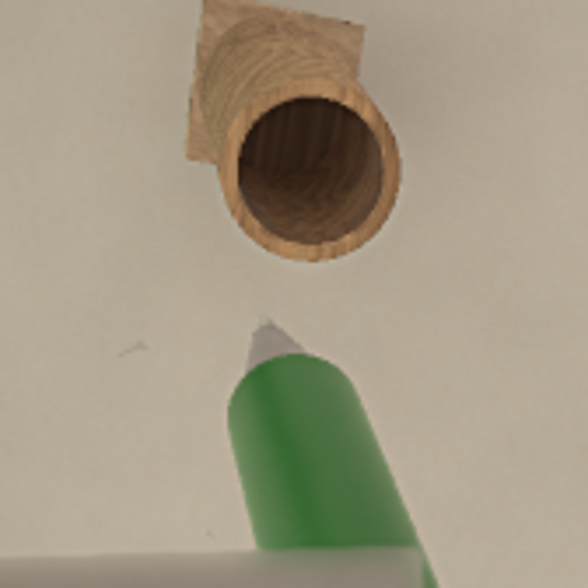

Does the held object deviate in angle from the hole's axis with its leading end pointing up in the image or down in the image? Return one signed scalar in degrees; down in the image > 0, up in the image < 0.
-1.8

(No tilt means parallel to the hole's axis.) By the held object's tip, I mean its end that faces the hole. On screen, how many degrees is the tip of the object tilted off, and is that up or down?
1.8°, up

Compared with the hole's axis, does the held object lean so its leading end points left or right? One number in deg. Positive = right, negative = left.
-1.4

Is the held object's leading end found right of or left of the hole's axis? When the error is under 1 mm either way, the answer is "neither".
left

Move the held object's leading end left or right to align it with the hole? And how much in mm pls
right, 11.1 mm

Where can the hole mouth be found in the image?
(311, 173)

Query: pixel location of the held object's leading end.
(262, 319)

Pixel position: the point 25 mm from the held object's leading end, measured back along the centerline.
(291, 409)

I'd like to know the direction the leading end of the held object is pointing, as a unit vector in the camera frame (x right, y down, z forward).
[-0.21, -0.48, 0.85]

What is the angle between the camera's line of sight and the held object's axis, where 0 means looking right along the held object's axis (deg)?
19.1°

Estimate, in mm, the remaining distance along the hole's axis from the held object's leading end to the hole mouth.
Hard to tell from nearly end-on: roughly 49 to 75 mm. A side view would settle it.

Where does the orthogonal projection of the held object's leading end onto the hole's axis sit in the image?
(371, 303)

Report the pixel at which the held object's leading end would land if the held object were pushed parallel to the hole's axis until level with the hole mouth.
(225, 184)

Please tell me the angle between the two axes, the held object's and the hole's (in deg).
2.3°

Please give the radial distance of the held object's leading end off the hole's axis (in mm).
11.2 mm
